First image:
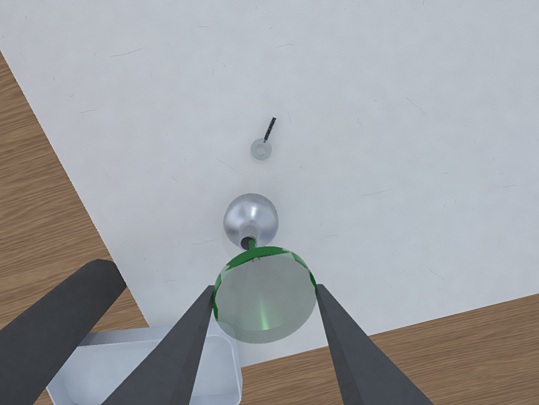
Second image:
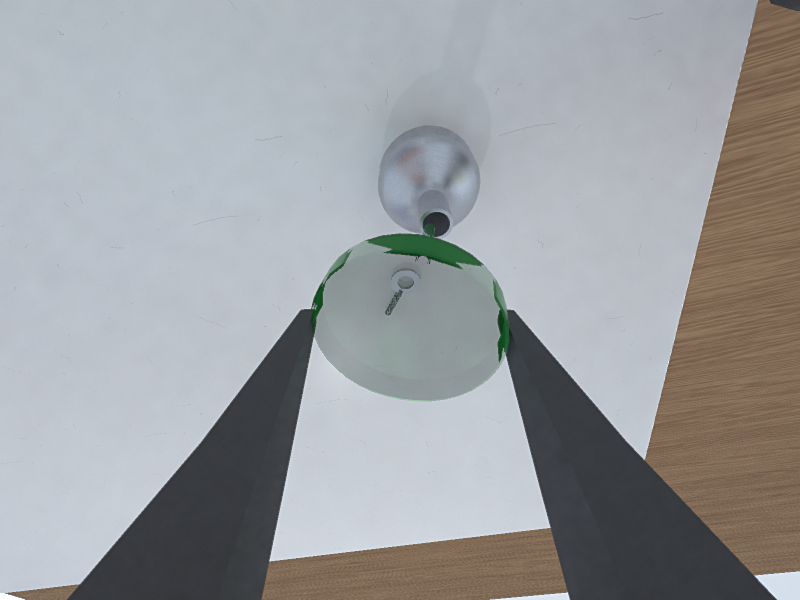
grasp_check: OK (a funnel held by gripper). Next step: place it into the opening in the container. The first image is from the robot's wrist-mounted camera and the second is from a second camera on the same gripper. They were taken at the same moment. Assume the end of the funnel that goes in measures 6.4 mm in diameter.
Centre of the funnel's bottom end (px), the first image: [251, 242]
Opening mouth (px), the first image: [248, 243]
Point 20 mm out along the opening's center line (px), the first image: [246, 254]
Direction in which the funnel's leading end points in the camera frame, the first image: [-0.19, -0.30, 0.94]
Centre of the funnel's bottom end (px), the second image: [429, 228]
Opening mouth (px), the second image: [436, 224]
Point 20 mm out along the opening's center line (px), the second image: [440, 245]
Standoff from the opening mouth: 0.0006 m
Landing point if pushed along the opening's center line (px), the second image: [429, 227]
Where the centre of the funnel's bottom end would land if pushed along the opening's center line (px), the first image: [251, 241]
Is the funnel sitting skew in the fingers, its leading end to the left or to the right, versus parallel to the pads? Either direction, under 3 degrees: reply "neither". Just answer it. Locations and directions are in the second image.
Right
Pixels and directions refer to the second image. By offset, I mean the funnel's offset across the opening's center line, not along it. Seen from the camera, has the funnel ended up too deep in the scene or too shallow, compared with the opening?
Too deep
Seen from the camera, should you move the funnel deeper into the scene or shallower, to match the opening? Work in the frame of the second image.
Shallower
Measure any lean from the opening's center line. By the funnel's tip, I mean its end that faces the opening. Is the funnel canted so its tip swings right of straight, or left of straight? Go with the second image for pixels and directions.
Right
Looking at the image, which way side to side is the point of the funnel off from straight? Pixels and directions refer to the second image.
Right
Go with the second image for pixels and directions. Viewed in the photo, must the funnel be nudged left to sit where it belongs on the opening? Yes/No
No
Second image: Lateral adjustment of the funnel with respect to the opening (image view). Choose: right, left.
Right
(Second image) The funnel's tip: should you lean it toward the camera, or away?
toward
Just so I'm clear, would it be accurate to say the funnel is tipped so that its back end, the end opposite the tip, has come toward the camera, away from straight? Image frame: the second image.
Yes
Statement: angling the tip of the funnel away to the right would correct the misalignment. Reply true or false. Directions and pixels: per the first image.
true
